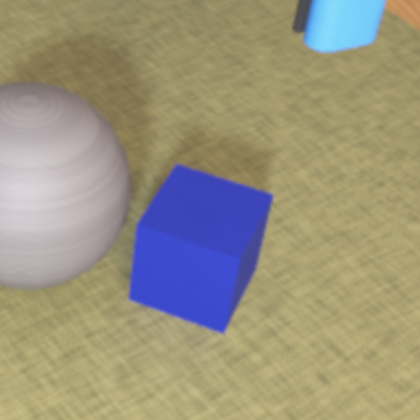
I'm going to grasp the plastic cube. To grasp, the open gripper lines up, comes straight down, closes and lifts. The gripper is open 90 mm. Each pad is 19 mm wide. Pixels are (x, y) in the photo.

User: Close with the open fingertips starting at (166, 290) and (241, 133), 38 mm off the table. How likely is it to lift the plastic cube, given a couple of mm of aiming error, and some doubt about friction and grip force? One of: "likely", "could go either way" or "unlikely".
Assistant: could go either way
